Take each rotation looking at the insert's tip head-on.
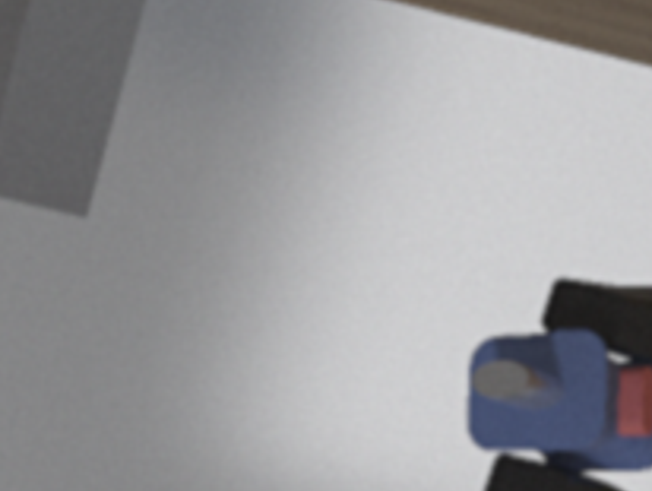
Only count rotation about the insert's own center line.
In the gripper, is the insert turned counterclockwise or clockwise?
Counterclockwise
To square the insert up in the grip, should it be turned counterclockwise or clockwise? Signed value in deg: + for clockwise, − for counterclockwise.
19
